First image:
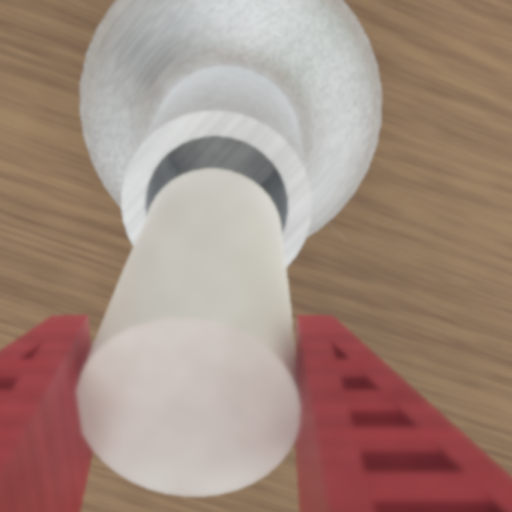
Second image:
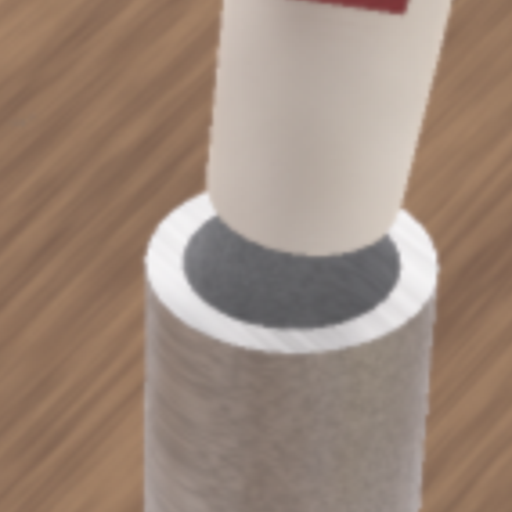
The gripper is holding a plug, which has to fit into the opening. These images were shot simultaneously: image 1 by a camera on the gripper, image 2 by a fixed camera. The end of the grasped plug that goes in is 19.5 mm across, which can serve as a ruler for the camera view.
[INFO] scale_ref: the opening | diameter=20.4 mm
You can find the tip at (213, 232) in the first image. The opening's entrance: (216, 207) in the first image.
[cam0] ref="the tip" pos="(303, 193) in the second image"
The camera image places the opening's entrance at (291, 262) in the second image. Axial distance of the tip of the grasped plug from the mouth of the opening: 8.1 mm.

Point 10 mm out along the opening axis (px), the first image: (213, 231)
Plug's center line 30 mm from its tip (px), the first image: (195, 362)
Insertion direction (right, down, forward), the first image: [0.01, -0.44, 0.90]
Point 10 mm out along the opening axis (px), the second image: (295, 175)
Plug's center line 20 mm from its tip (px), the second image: (333, 16)
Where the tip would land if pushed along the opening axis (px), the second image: (300, 263)
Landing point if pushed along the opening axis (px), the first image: (216, 213)

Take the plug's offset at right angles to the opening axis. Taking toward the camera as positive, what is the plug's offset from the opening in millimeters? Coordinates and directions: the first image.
-1 mm

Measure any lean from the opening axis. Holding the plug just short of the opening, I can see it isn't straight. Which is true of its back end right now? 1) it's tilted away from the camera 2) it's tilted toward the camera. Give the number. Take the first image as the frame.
1

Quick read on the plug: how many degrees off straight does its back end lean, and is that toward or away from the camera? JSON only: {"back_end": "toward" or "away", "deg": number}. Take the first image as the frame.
{"back_end": "away", "deg": 6}

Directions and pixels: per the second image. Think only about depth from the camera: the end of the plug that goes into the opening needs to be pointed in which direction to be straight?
Toward the camera

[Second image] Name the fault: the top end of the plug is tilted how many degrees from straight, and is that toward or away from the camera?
2 degrees toward the camera
